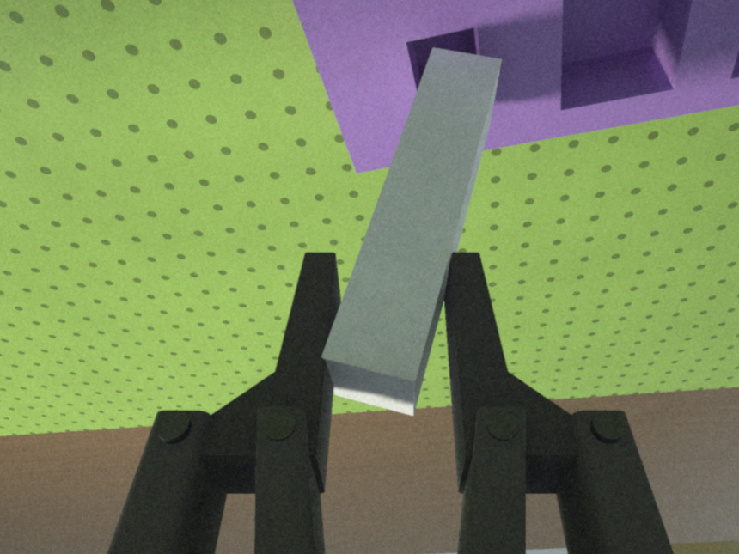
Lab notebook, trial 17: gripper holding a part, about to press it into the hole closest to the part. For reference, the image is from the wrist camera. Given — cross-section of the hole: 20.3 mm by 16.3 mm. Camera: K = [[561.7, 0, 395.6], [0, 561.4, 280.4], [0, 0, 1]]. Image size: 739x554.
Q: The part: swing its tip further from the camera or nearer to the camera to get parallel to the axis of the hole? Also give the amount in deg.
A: Further, 4°

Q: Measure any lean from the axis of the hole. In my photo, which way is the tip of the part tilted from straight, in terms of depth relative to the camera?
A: Toward the camera

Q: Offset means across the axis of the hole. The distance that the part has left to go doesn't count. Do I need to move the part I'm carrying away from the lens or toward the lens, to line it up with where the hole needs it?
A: I need to move it toward the lens.

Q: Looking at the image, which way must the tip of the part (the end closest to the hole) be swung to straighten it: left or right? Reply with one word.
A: left

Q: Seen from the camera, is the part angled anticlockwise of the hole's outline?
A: No

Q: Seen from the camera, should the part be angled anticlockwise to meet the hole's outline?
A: Yes
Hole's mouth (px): (447, 73)
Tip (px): (463, 87)
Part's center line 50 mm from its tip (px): (409, 263)
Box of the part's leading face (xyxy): [429, 47, 501, 123]
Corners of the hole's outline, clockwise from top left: (405, 42), (476, 27), (484, 101), (421, 113)
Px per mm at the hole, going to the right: 4.2
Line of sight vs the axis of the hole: 34°
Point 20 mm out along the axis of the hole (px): (453, 126)
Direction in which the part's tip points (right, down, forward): [0.26, -0.85, 0.46]
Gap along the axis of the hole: 5.1 mm
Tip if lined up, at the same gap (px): (448, 86)
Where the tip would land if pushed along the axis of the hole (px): (461, 75)
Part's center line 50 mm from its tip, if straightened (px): (487, 250)
